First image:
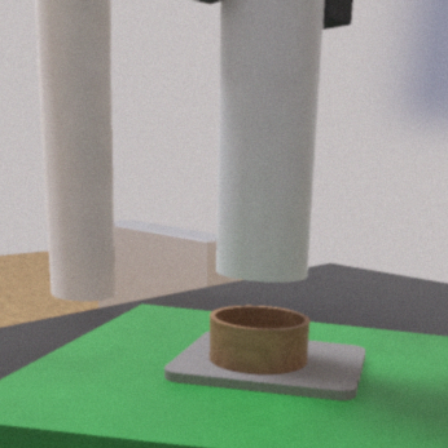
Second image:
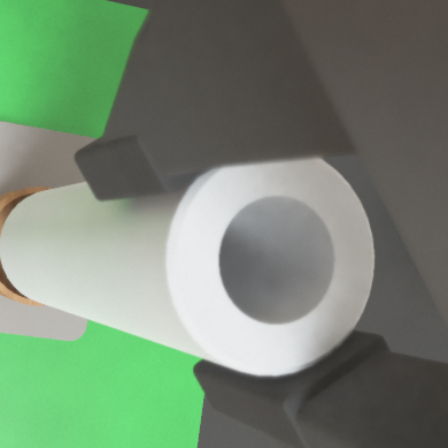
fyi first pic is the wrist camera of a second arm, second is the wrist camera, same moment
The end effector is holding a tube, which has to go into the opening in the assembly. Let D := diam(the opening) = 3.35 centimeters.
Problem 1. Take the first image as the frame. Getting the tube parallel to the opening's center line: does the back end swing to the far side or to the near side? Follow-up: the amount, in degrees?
0°

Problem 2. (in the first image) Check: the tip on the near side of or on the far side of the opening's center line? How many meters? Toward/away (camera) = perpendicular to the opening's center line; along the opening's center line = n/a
0.000 m
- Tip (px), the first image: (262, 273)
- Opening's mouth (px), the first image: (260, 317)
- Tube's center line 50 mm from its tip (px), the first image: (267, 128)
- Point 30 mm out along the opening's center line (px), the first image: (263, 236)
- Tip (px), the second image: (55, 247)
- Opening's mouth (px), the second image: (40, 246)
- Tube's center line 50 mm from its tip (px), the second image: (118, 250)
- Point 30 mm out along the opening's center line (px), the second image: (69, 247)
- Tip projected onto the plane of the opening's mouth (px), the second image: (40, 246)
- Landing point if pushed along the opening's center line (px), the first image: (260, 317)
